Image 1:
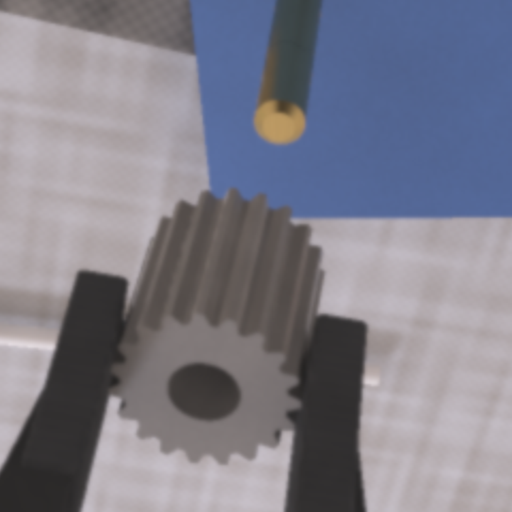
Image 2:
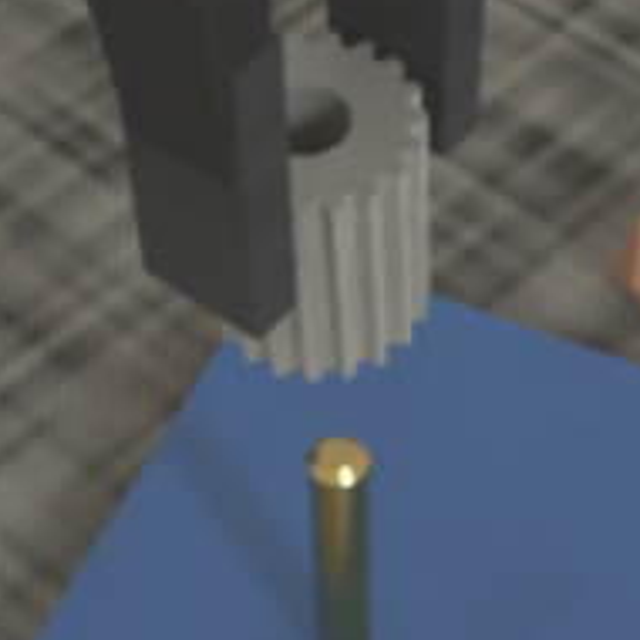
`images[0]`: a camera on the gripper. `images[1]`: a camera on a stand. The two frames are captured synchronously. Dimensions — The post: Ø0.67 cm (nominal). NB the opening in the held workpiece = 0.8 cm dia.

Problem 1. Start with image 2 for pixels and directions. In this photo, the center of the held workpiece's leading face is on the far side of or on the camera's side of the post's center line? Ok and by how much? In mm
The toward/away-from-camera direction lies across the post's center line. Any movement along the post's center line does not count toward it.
camera's side, 2.1 mm

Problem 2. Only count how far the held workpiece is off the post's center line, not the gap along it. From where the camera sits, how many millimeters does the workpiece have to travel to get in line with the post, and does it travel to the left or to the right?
1.0 mm, to the right

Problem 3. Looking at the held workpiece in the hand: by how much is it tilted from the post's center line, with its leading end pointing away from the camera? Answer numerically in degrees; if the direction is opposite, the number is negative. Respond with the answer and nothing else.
2

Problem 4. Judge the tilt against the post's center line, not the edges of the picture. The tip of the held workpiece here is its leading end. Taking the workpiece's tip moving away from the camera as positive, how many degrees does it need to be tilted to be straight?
-2°
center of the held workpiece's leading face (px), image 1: [236, 262]
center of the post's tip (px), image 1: [278, 127]
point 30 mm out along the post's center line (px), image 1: [256, 263]
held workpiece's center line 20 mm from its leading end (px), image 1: [209, 369]
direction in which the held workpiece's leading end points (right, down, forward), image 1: [0.14, -0.62, 0.77]
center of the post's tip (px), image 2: [337, 453]
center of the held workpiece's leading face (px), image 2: [320, 292]
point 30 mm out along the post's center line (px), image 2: [330, 273]
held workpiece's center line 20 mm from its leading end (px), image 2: [308, 151]
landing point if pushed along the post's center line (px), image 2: [328, 470]
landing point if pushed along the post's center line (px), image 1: [260, 127]
